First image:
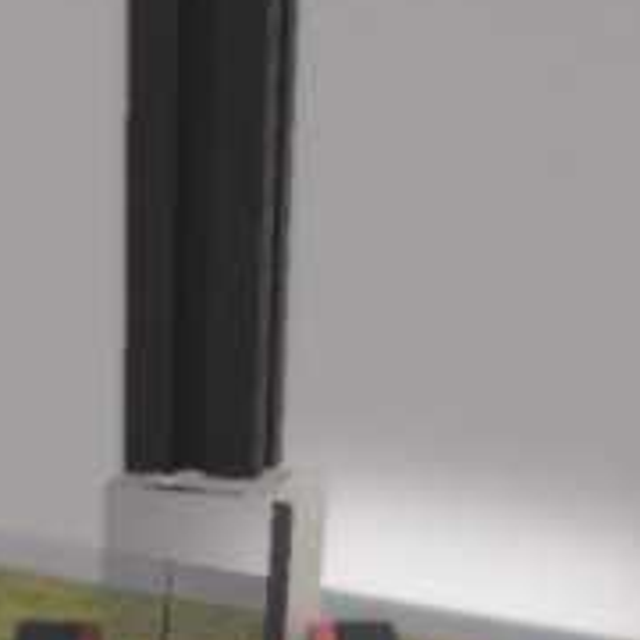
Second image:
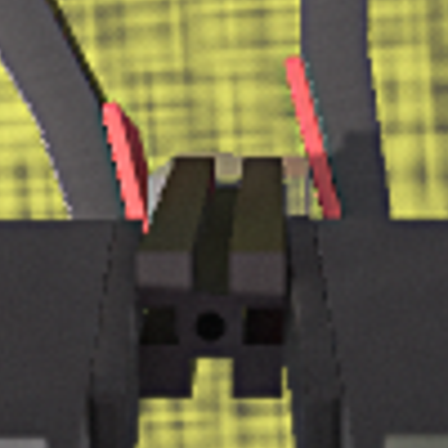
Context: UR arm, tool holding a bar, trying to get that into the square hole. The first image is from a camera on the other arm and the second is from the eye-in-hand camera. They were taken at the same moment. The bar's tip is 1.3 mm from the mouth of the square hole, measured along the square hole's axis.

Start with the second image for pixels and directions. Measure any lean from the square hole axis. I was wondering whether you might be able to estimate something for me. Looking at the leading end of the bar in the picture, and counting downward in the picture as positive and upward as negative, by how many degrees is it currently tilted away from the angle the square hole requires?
-2.9°
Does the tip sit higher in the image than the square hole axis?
Yes
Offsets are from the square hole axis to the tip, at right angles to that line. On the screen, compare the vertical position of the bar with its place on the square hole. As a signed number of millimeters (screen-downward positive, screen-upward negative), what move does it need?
+4 mm
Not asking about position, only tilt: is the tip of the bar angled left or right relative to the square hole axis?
Left
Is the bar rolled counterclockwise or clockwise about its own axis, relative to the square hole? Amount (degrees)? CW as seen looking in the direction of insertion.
0.1 degrees counterclockwise
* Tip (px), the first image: (204, 468)
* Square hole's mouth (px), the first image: (221, 475)
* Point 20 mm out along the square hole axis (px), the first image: (233, 208)
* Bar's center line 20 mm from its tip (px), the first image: (210, 190)
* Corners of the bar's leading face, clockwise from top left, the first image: (122, 473), (158, 456), (281, 463), (254, 481)
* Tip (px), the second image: (229, 209)
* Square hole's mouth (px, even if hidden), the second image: (226, 254)
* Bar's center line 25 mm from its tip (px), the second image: (222, 252)
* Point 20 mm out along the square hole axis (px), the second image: (212, 281)
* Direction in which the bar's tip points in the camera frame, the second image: [0.05, -0.13, 0.99]
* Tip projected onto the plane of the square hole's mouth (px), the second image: (230, 208)
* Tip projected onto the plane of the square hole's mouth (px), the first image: (203, 485)
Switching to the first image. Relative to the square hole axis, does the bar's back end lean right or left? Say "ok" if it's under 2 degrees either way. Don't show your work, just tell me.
ok
